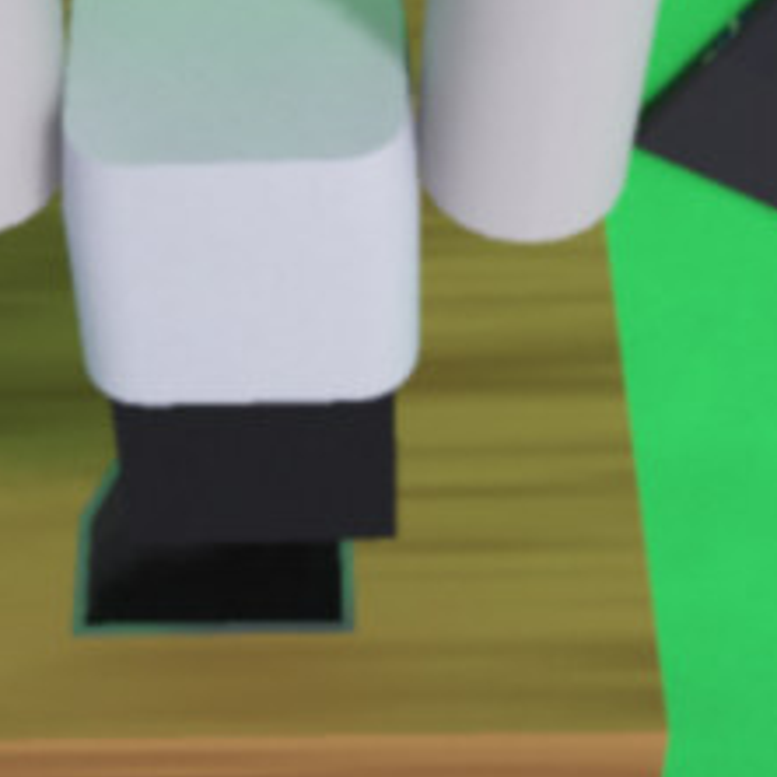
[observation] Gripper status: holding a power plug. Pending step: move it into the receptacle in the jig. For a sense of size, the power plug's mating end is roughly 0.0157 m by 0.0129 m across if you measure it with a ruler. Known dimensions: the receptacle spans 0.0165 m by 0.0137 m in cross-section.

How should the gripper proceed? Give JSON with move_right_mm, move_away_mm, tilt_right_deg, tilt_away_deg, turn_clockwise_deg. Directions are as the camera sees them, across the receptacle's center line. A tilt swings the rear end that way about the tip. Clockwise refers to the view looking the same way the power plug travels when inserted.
{"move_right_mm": -3.4, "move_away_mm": 3.5, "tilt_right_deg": 0, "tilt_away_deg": 0, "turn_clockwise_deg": 0}
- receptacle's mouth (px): [215, 534]
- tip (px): [263, 455]
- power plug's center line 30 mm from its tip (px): [239, 107]
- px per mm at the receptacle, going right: 15.3
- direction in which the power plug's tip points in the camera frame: [0.06, 0.70, 0.71]
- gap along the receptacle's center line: 13 mm
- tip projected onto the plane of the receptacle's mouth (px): [270, 576]
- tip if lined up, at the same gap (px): [204, 413]
